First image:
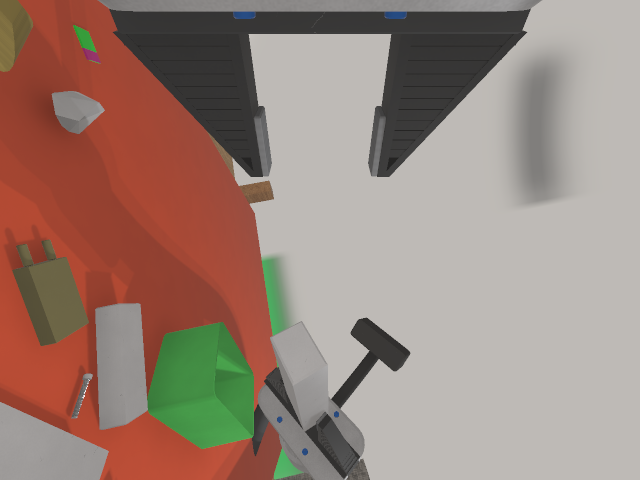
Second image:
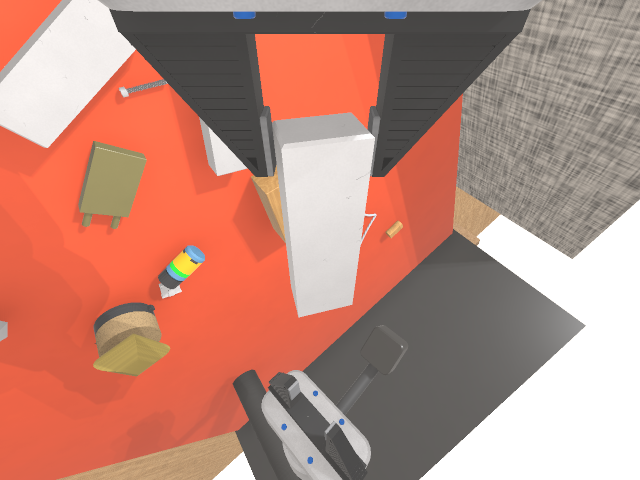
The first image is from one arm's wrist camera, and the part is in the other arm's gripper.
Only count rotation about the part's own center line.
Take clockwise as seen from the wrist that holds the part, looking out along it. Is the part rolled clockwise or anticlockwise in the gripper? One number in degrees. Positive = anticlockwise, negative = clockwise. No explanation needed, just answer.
15.1
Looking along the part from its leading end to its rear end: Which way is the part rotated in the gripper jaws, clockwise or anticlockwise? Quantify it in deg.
15.1° clockwise
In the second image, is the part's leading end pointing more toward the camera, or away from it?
away
